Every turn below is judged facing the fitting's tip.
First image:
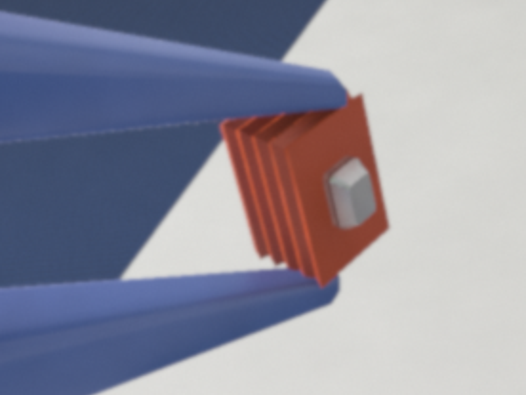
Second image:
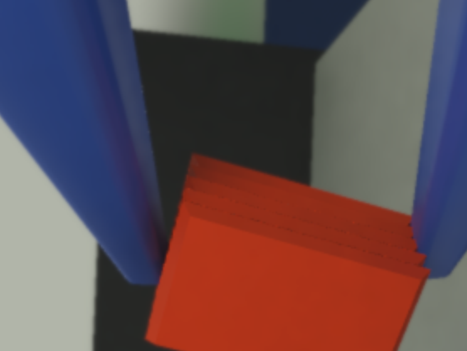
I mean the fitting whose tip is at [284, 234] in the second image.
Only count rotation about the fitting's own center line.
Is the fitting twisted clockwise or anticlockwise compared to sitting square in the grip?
Anticlockwise
